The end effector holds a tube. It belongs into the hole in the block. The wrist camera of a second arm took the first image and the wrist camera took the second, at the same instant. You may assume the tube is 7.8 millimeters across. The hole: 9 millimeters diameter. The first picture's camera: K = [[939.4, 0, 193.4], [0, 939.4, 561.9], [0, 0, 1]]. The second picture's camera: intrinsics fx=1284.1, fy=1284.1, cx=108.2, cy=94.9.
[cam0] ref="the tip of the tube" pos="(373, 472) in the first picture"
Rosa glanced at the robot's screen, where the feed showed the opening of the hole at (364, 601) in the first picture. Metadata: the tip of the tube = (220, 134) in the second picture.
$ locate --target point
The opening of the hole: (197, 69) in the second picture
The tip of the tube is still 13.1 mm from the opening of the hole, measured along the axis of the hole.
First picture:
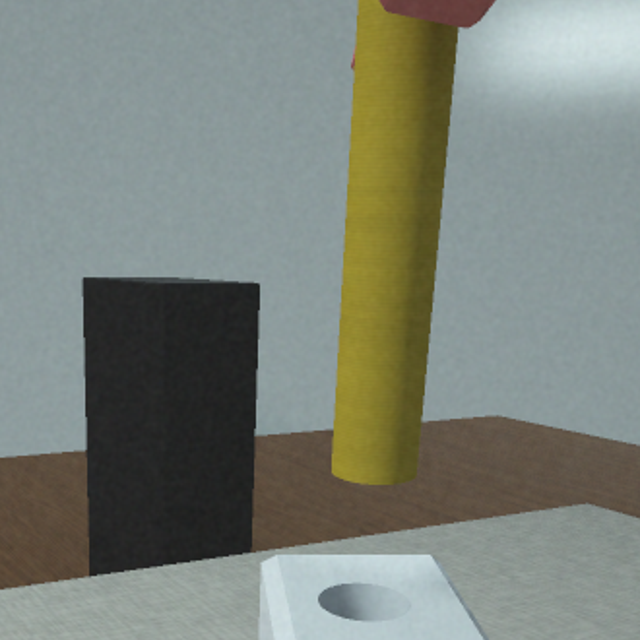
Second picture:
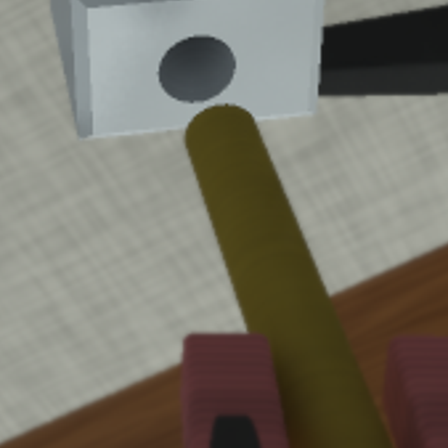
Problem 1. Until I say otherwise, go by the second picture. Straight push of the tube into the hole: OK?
Yes. It's lined up and straight, so slide it straight in.
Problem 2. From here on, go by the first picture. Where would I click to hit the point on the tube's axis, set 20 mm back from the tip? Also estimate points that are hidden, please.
(390, 244)
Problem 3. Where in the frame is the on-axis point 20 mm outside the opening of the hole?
(379, 398)
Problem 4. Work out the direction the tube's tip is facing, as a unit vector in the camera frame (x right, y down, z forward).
[0.00, 0.92, 0.38]
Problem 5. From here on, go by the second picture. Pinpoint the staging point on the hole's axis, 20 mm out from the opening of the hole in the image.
(236, 173)
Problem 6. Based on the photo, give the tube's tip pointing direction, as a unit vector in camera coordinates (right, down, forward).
[-0.14, -0.54, 0.83]
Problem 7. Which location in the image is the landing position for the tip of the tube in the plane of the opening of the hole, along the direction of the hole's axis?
(196, 69)
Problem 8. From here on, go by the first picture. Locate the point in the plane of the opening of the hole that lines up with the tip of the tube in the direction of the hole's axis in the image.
(363, 600)
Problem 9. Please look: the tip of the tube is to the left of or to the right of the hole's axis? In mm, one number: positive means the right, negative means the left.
0
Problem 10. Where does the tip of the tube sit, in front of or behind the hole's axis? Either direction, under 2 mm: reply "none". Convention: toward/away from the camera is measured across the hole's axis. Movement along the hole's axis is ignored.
none
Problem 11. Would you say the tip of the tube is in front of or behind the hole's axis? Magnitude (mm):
0 mm
